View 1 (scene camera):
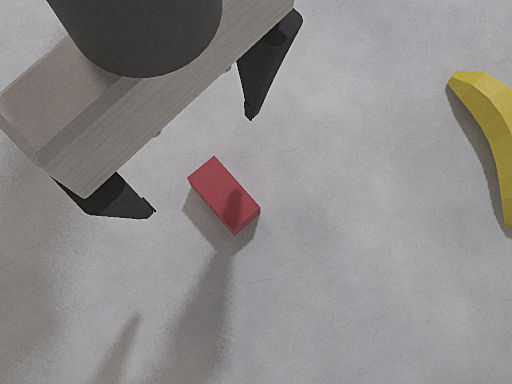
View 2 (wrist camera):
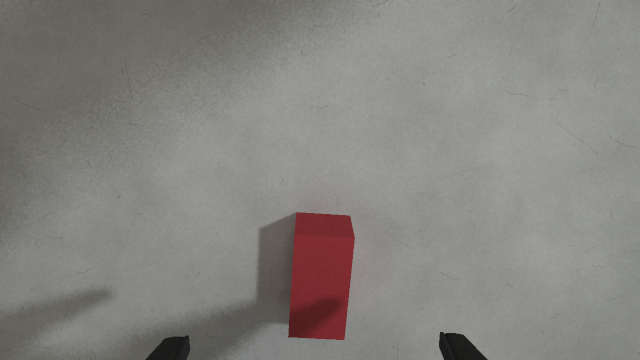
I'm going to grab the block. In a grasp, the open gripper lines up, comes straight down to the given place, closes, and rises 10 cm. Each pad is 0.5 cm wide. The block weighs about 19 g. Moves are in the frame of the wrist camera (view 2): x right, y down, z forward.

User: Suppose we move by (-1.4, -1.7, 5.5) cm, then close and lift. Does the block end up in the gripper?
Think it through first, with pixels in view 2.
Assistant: Open fingertips: (191, 251) and (368, 250)
Their height above the table: 1.0 cm
Way in: clear.
The fingers overlap it by 1.3 cm from their tips.
Width at the pads: 2.3 cm
Once gripped, the pads press on it about 10° from head-on.
Weight: about 19 g
Center of mass: (319, 274), 1.0 cm horizontally from the middle of where it's gripped
The pads can hold that.
Answer: Yes.
